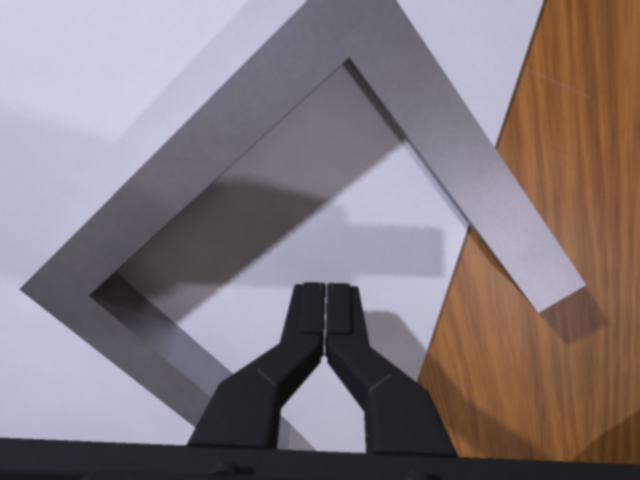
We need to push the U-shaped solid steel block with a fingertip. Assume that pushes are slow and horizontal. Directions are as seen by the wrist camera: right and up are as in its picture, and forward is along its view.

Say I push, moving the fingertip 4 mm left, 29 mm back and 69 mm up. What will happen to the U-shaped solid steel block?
It slides, and turns counterclockwise by about 10° (seen from above).
